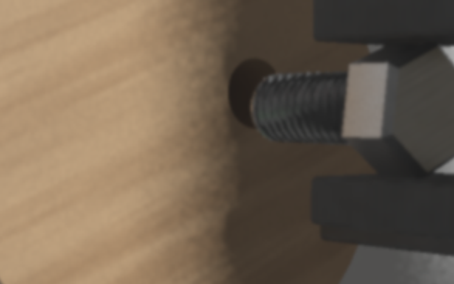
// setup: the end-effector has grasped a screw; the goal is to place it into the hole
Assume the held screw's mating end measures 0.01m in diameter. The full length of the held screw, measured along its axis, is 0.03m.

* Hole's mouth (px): (255,93)
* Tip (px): (276,107)
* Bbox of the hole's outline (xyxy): [227, 58, 282, 128]
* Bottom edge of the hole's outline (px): (257,128)
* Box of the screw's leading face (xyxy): [250, 74, 301, 141]
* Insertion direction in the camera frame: [-0.71, 0.08, 0.70]
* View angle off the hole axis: 39°
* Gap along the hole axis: 0.71 cm
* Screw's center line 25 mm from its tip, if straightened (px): (403,101)
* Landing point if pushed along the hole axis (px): (244,109)
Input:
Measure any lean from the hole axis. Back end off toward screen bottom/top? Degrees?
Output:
Toward screen bottom, 2°
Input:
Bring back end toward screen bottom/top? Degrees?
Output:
Toward screen top, 2°
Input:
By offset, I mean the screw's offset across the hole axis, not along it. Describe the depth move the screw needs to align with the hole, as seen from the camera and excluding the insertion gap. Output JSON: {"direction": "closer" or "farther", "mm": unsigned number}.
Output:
{"direction": "farther", "mm": 2.2}
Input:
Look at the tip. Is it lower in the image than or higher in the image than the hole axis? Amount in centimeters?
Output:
Lower, 0.23 cm
